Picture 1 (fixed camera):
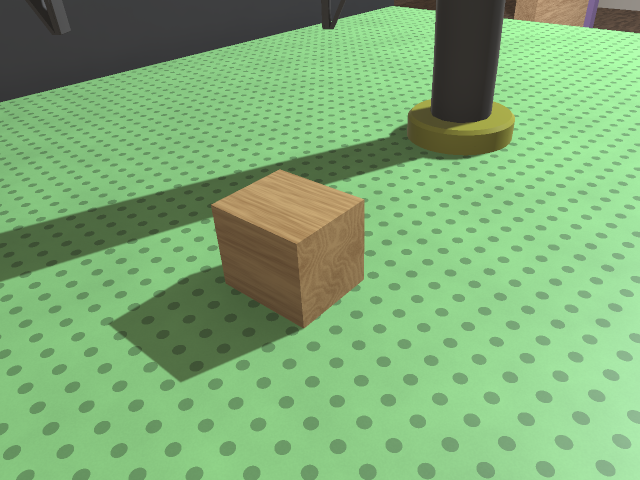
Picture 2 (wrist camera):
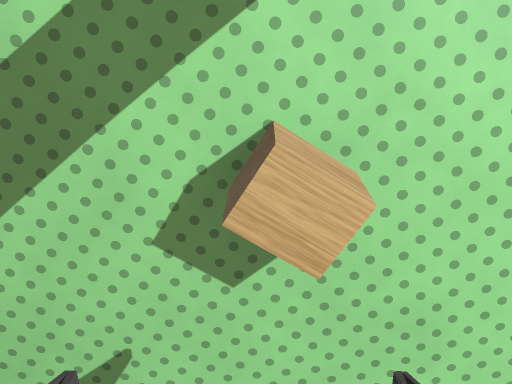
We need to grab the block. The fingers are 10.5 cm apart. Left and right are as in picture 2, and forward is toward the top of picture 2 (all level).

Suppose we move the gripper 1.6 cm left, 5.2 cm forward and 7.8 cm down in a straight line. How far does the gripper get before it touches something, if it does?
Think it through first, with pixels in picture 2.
Path of the gripper's tip: (234, 379) to (207, 159)
Height above the table: 13.8 cm to 6.0 cm
Nothing is in the way.
Answer: All the way
